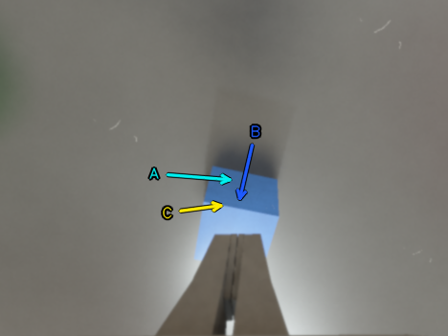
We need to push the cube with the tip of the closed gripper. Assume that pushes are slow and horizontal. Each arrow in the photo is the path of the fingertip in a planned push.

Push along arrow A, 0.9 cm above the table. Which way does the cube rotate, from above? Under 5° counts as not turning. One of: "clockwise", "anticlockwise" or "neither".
clockwise
